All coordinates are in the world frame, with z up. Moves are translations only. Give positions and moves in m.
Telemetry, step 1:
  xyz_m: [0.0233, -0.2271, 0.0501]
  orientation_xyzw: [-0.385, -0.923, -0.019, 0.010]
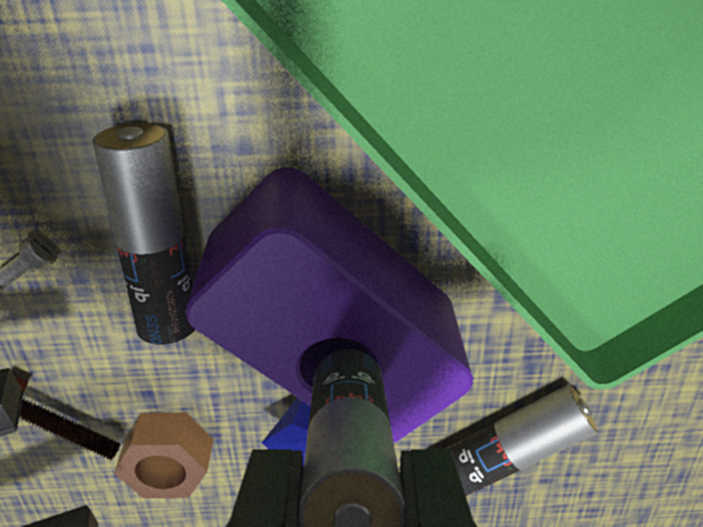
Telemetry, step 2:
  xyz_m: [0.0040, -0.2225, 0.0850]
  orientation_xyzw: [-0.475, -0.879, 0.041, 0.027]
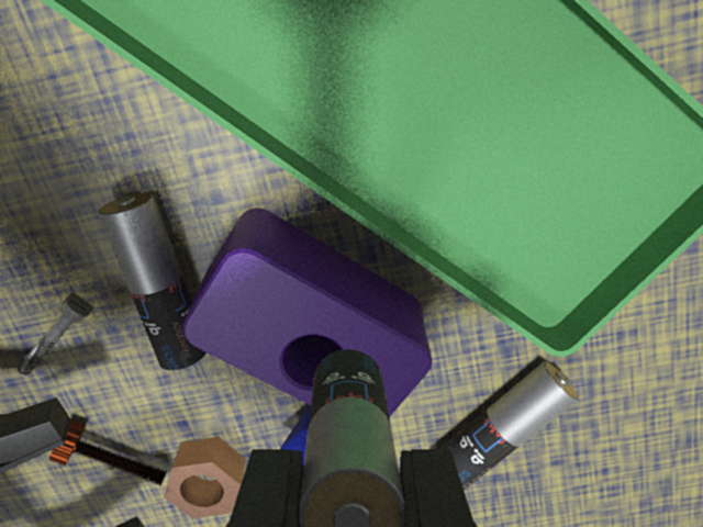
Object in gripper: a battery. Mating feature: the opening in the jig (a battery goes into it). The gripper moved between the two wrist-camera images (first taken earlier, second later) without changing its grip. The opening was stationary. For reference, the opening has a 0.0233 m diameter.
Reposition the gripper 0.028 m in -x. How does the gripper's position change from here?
[-0.0280, 0.0000, 0.0000]
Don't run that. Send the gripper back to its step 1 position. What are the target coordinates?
[0.0233, -0.2271, 0.0501]
